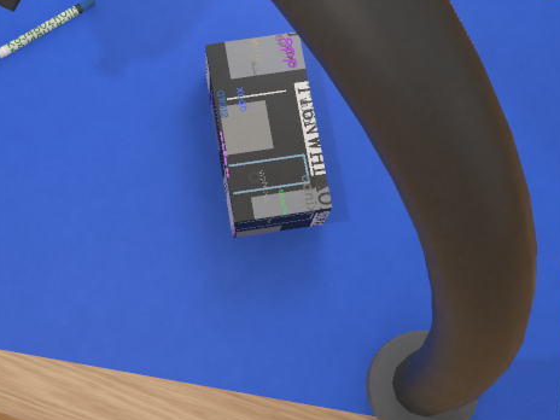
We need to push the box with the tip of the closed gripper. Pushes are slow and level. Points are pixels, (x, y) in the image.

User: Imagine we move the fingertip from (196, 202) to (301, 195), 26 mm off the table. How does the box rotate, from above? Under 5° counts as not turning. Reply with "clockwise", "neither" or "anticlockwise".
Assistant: anticlockwise
